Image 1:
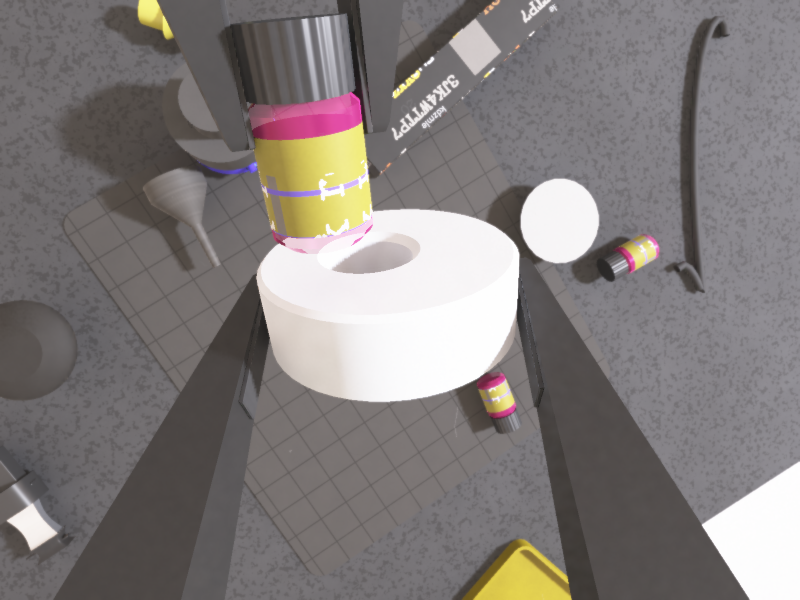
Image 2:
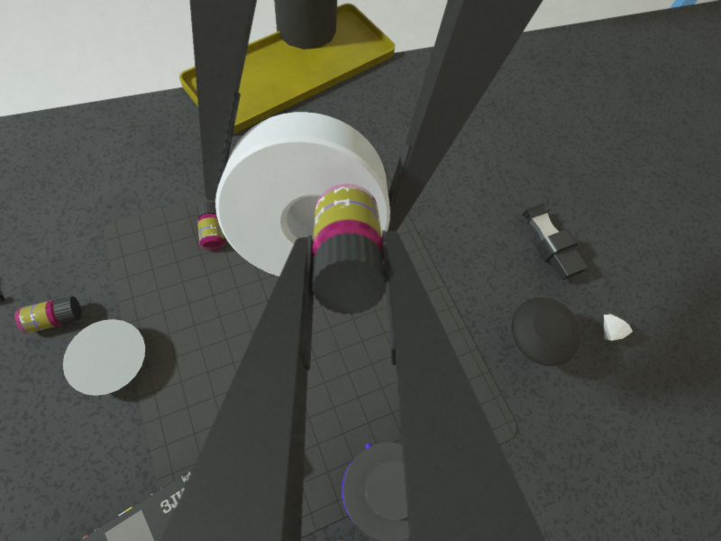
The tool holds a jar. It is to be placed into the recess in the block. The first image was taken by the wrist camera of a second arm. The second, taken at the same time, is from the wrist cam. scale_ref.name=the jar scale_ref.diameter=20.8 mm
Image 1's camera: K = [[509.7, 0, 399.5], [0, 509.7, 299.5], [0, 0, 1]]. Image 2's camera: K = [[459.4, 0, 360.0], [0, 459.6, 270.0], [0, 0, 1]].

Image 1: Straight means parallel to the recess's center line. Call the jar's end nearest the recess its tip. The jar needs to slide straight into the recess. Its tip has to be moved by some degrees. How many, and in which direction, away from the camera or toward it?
1.9 degrees, toward the camera.

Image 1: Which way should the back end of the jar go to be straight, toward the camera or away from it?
Away from the camera, by 1.9°.

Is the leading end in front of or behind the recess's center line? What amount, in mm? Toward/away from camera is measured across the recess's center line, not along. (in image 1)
in front, 16.3 mm

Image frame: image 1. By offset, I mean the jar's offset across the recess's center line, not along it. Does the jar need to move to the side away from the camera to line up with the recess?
Yes

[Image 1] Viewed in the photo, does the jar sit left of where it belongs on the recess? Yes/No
Yes

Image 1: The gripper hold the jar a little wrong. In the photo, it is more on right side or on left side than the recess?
Left side

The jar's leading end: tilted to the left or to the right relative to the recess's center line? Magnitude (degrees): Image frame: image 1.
right, 0.7 deg
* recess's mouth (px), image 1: (369, 250)
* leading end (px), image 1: (325, 236)
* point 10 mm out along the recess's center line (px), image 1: (364, 212)
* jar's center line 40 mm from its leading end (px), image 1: (289, 19)
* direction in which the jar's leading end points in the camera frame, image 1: [0.08, 0.85, 0.51]
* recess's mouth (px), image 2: (315, 224)
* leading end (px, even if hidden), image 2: (346, 208)
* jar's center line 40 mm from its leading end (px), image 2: (349, 288)
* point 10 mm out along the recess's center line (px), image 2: (313, 240)
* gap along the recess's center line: 11.4 mm
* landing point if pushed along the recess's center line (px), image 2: (346, 190)
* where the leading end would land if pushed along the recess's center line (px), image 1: (332, 284)

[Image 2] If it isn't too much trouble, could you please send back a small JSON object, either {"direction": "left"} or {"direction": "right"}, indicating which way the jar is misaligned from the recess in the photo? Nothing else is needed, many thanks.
{"direction": "right"}

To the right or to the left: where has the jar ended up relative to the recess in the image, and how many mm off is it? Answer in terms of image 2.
To the right, 10.8 mm
